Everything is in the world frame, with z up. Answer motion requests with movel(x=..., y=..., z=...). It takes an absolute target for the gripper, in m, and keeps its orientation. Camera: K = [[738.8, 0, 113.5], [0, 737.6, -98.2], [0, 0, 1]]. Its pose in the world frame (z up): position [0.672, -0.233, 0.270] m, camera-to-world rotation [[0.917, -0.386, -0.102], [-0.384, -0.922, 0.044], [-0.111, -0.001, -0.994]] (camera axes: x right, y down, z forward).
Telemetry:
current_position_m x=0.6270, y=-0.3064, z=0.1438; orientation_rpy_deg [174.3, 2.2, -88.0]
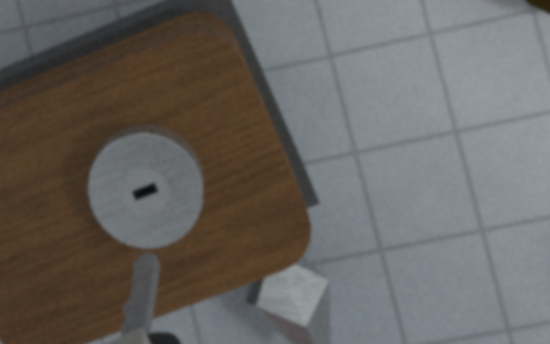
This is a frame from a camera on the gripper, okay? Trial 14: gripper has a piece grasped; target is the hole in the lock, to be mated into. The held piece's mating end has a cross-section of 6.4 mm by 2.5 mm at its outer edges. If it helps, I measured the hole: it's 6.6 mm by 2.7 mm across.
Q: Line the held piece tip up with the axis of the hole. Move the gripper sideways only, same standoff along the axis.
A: movel(x=0.6287, y=-0.2980, z=0.1438)
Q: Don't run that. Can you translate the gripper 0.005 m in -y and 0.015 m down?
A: movel(x=0.6270, y=-0.3114, z=0.1288)
